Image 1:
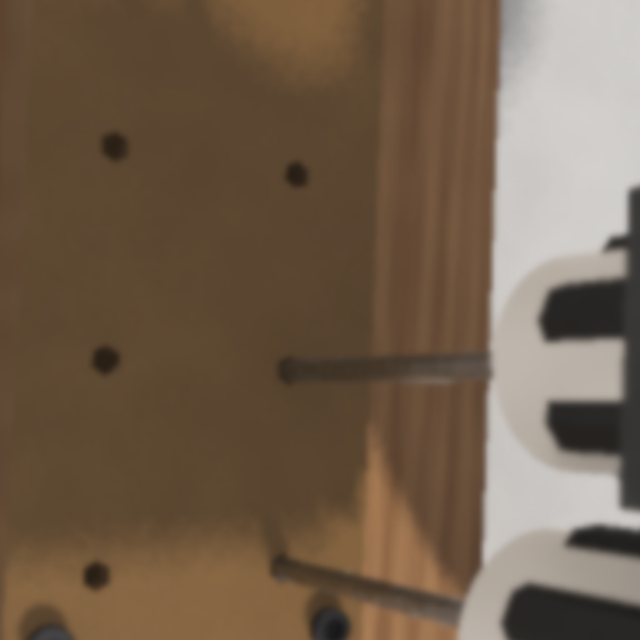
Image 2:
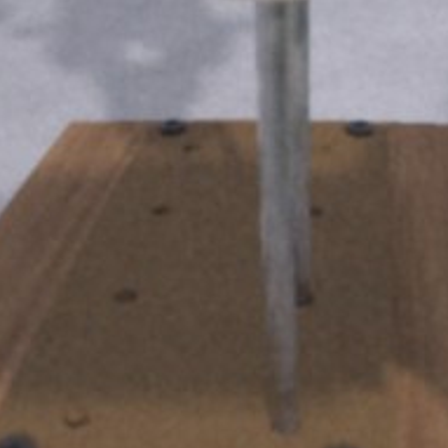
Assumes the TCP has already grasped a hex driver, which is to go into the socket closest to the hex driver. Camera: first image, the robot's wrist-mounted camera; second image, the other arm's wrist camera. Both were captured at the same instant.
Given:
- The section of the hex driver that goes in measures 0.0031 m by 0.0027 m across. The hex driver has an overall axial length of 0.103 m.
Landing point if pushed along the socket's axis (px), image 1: [289, 370]
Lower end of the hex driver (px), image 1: [289, 370]
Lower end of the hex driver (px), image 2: [300, 298]
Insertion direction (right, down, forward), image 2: [-0.06, 0.82, 0.57]
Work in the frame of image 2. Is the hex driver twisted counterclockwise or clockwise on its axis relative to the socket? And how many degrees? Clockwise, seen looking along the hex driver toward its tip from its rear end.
Hard to tell from this view: somewhere between 23.0 degrees clockwise and 11.0 degrees counterclockwise. A closer look or another angle would help.
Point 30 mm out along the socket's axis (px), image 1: [416, 367]
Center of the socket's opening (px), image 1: [289, 370]
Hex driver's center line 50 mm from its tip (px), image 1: [529, 364]
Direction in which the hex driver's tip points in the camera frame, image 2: [-0.06, 0.82, 0.57]
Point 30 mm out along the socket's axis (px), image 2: [297, 96]
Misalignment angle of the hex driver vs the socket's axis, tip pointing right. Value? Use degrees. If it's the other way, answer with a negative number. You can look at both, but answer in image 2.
0.0
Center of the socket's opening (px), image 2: [300, 299]
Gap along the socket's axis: 0.1 mm
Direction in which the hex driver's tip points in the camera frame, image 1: [-0.55, 0.01, 0.84]
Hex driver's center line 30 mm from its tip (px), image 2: [297, 95]
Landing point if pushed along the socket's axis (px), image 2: [300, 299]
